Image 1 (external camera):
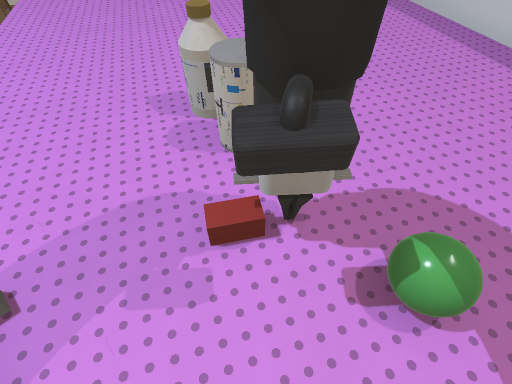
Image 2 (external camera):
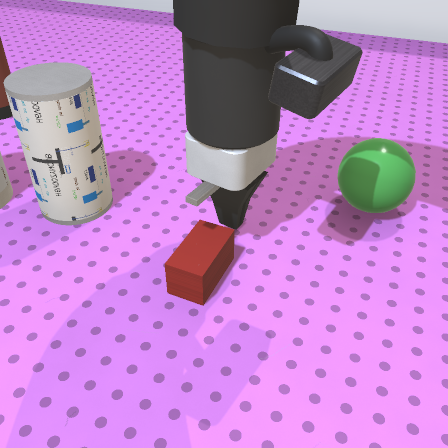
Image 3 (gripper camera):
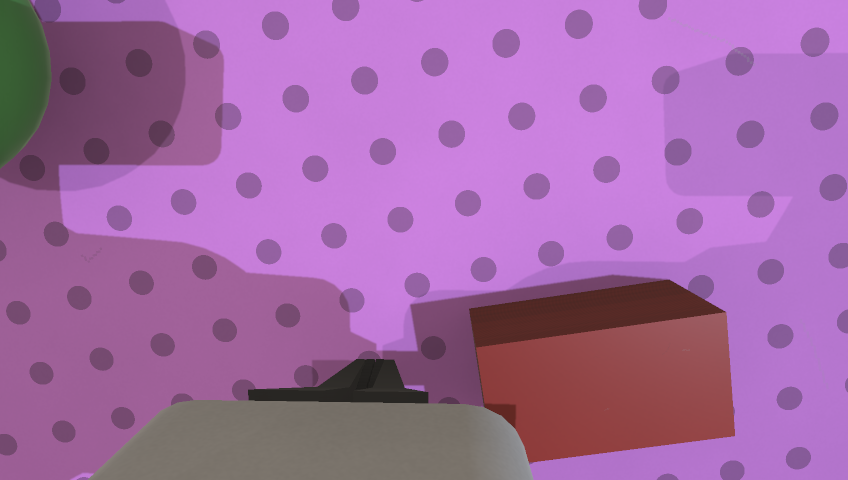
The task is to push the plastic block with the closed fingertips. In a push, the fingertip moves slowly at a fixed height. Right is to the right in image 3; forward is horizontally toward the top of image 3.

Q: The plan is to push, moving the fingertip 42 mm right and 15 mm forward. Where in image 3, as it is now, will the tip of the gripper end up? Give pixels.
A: (532, 338)

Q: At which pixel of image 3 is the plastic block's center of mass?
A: (588, 365)

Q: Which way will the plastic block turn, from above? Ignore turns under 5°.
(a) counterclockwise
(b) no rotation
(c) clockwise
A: c

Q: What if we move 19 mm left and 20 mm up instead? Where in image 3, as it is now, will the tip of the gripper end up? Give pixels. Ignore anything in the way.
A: (286, 424)

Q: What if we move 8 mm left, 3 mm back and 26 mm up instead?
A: (328, 451)

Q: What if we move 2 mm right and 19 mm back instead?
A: (385, 451)

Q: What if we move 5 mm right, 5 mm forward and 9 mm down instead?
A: (396, 358)

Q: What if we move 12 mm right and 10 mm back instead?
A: (419, 421)
